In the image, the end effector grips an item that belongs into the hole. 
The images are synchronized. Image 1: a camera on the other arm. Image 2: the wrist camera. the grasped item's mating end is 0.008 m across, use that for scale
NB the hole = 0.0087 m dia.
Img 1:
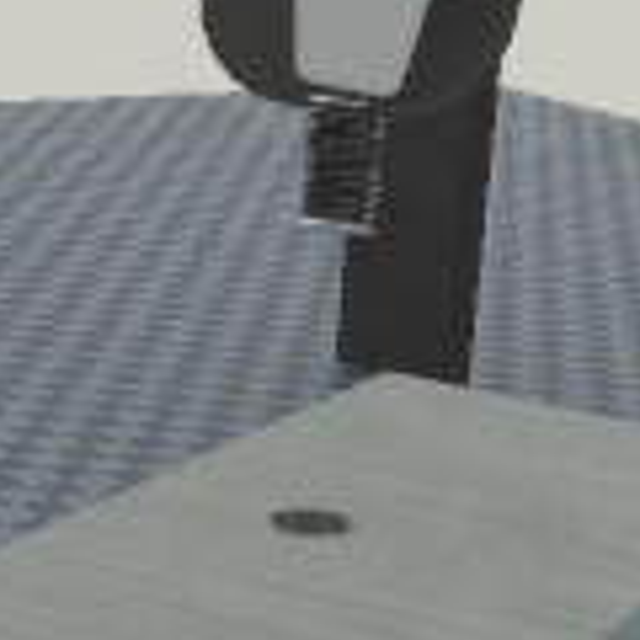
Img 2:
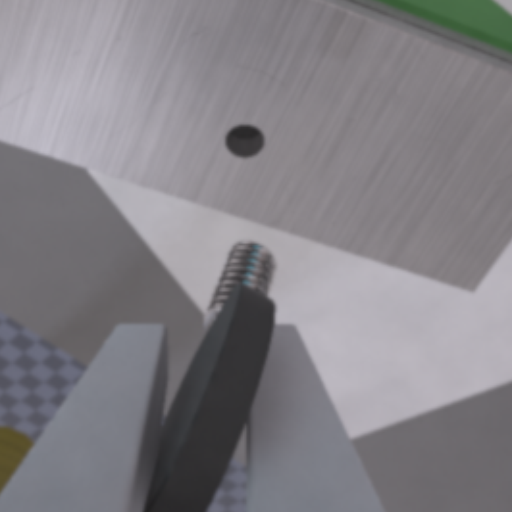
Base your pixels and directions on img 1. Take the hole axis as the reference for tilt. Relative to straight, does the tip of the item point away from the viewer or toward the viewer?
toward
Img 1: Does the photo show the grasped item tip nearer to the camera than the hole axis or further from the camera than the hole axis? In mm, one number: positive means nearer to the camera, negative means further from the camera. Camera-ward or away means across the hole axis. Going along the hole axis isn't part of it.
+1.6
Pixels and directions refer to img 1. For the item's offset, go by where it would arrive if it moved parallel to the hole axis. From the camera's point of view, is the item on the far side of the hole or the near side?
The near side
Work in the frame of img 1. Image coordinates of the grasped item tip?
(335, 230)
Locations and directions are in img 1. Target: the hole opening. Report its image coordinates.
(311, 522)
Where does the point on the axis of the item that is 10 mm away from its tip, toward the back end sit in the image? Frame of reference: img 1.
(345, 127)
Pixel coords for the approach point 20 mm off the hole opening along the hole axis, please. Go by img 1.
(327, 329)
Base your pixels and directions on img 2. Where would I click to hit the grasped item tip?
(253, 258)
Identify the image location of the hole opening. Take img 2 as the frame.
(244, 141)
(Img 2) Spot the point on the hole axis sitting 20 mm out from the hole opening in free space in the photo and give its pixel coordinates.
(244, 210)
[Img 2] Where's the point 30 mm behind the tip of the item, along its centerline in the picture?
(177, 483)
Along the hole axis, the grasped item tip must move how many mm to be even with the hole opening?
30.3 mm
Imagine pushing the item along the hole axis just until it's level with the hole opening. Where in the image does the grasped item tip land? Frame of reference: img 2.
(252, 141)
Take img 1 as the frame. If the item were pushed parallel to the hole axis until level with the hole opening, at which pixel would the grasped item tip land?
(310, 527)
